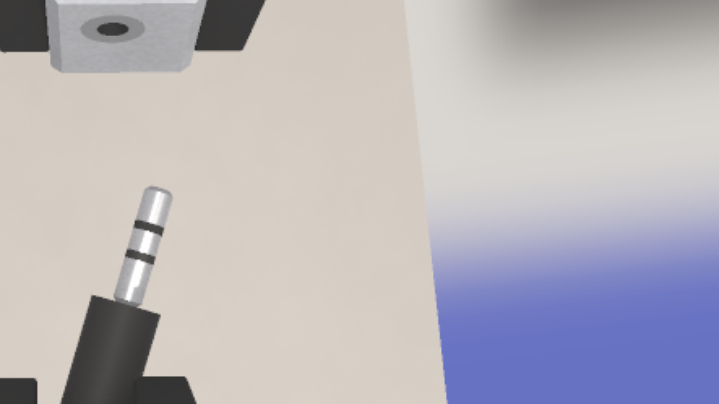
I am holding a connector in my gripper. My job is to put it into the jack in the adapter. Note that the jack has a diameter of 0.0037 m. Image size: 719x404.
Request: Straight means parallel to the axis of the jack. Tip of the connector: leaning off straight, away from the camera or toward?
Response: Toward
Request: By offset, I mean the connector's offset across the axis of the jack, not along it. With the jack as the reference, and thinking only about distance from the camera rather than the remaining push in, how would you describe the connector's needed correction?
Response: Closer to the camera
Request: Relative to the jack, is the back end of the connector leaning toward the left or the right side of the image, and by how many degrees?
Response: Toward the left side, 17 degrees
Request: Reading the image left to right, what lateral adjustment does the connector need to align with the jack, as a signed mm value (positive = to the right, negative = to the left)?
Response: -5.3 mm
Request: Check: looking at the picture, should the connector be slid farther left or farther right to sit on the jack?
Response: Farther left
